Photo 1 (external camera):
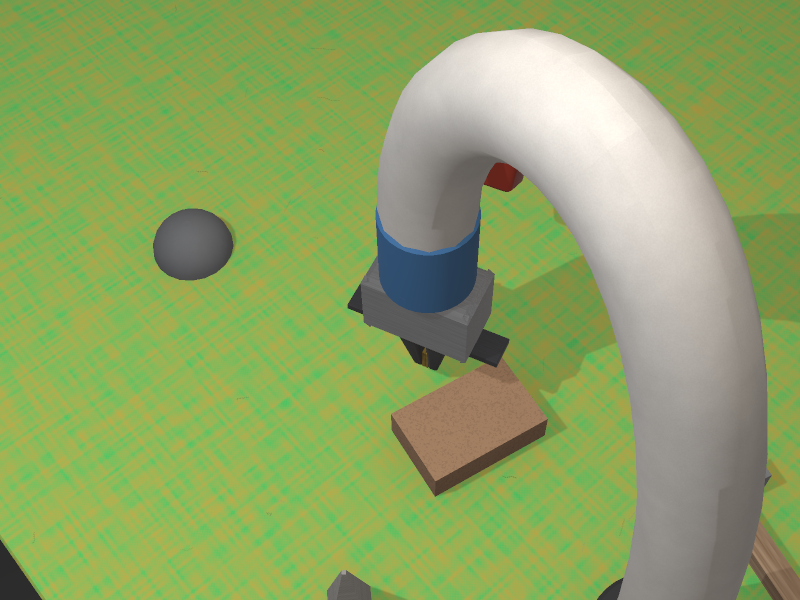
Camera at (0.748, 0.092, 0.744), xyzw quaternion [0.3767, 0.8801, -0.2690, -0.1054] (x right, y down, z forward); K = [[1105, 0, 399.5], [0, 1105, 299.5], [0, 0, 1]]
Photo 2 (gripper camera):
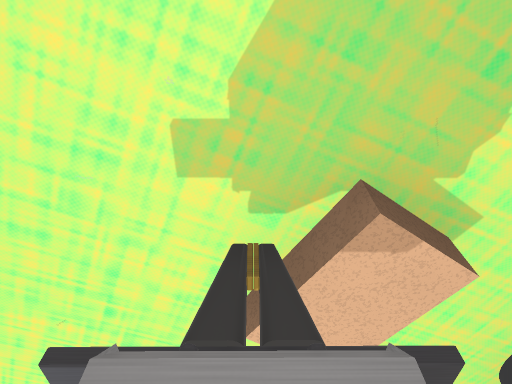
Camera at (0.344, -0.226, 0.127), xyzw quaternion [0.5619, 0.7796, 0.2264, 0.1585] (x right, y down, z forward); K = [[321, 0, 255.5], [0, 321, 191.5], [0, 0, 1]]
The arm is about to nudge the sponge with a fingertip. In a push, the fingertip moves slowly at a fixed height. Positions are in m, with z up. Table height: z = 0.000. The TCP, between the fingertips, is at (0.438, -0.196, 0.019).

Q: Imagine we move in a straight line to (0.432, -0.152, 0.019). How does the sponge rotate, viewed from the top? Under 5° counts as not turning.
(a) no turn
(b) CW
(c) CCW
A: b
